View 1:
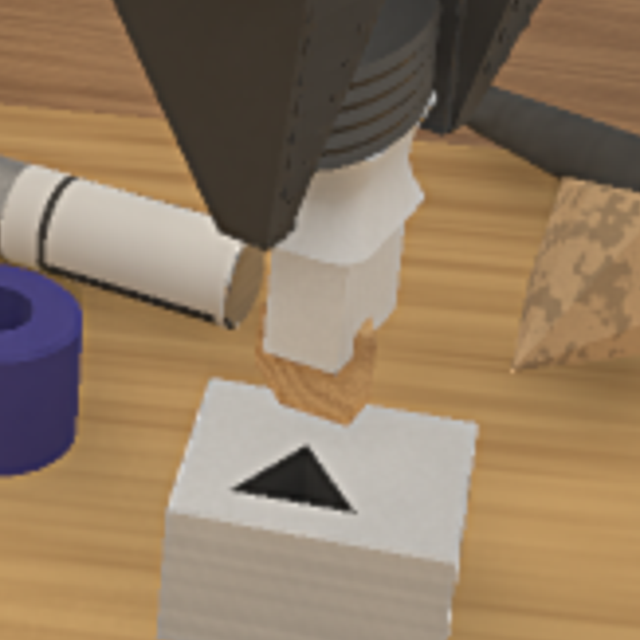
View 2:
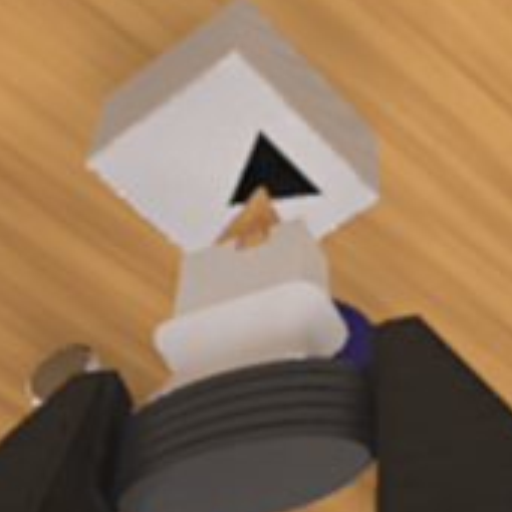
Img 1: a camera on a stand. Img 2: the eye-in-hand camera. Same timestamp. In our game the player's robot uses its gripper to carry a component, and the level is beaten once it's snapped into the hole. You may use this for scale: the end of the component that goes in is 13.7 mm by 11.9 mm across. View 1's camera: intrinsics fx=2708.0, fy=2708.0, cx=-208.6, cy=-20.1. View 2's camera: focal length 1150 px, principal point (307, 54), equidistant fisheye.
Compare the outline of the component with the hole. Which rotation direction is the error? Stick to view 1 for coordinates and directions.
Clockwise

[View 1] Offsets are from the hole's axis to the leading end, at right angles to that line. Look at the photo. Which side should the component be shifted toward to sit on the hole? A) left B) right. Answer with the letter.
A
